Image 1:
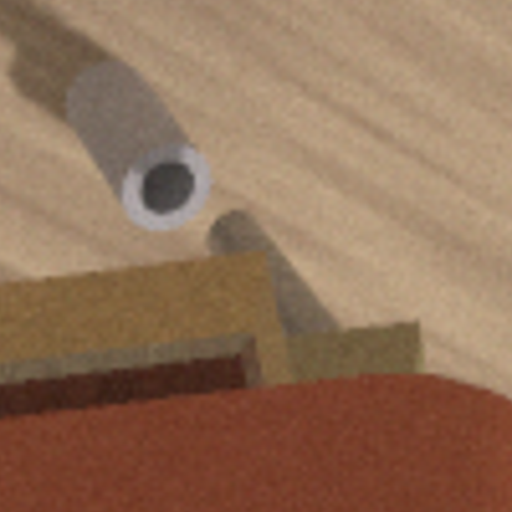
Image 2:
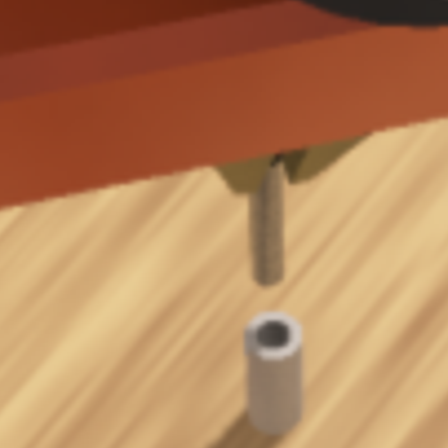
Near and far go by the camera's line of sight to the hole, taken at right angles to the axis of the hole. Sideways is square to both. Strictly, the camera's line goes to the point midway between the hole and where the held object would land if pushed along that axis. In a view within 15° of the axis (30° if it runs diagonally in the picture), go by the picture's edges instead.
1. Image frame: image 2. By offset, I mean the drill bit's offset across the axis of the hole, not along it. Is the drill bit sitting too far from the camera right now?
Yes
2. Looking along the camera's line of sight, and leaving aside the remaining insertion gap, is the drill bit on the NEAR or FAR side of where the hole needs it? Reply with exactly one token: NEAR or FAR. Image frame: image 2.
FAR
